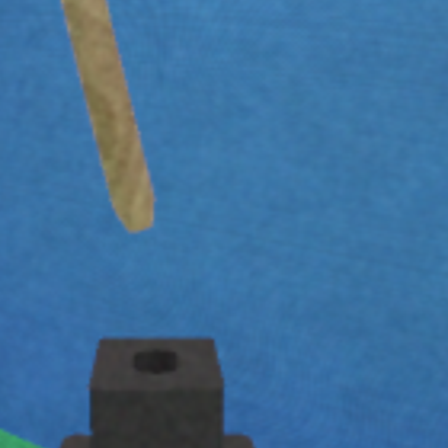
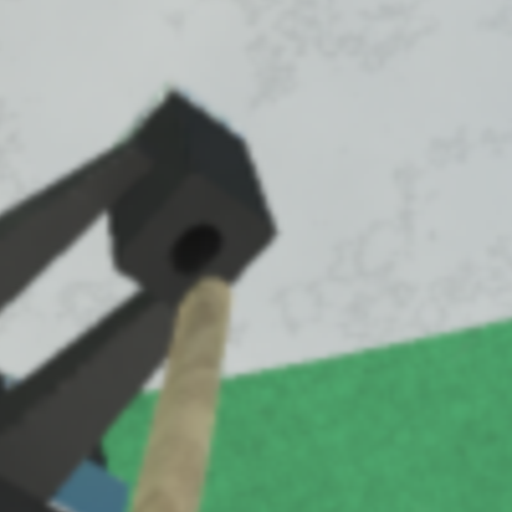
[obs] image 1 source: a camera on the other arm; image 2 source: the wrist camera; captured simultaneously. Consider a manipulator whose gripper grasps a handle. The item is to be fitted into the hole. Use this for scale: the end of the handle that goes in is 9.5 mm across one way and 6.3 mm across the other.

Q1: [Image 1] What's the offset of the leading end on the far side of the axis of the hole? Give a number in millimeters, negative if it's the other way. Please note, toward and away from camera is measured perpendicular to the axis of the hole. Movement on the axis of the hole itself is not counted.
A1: 2.6
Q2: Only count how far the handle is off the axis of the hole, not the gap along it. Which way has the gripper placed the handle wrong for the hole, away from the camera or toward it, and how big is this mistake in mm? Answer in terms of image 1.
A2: Away from the camera, 2.6 mm.
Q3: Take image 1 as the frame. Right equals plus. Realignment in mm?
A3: 2.4 mm
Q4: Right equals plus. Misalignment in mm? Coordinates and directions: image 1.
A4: -2.4 mm
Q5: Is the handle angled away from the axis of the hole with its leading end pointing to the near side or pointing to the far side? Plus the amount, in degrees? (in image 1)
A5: far side, 1.6°
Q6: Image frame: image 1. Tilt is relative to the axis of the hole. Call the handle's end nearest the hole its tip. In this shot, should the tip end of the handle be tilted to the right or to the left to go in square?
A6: It should be tilted to the left.
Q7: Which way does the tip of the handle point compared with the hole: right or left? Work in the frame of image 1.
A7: Right
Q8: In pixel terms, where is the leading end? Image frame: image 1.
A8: (139, 227)
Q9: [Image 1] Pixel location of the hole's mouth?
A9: (156, 361)
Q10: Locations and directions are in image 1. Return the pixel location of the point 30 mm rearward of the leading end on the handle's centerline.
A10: (91, 33)
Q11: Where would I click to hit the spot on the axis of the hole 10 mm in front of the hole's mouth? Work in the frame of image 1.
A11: (156, 299)
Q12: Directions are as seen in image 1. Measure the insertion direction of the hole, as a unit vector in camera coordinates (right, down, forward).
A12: [0.00, 0.99, 0.13]
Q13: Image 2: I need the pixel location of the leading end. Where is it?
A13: (208, 294)
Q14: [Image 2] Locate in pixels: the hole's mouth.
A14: (195, 249)
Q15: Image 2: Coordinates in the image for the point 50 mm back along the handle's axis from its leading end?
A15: (175, 460)
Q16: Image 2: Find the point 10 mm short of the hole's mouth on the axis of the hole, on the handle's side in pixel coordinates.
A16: (202, 279)
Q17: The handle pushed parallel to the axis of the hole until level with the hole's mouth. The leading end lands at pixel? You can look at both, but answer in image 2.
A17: (193, 231)
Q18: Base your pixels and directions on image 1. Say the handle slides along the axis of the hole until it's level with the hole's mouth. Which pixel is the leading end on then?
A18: (140, 355)
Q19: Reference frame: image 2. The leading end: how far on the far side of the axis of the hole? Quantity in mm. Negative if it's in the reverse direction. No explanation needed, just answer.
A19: -3.5
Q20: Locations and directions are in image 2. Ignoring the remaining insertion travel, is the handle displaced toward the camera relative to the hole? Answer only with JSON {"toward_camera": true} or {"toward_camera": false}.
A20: {"toward_camera": true}
